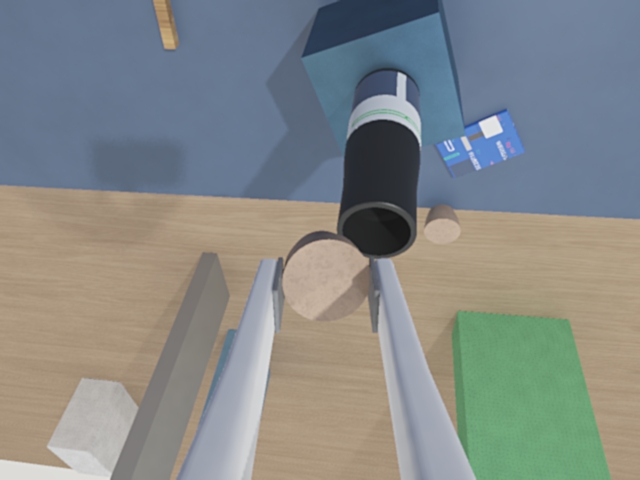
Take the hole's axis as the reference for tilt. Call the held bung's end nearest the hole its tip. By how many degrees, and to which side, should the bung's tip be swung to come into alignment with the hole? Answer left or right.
11 degrees, right
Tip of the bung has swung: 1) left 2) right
1
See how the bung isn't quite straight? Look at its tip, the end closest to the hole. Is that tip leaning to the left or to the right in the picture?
Left
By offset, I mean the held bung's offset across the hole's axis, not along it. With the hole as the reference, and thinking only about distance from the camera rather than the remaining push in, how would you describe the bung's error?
Closer to the camera than the target
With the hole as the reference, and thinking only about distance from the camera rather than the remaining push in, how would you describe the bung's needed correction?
Further from the camera
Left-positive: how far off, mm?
22.7 mm
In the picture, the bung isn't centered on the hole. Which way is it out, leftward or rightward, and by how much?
Leftward, 22.7 mm
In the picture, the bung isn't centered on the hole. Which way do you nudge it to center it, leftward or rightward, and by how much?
Rightward, 22.7 mm
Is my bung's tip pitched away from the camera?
Yes.
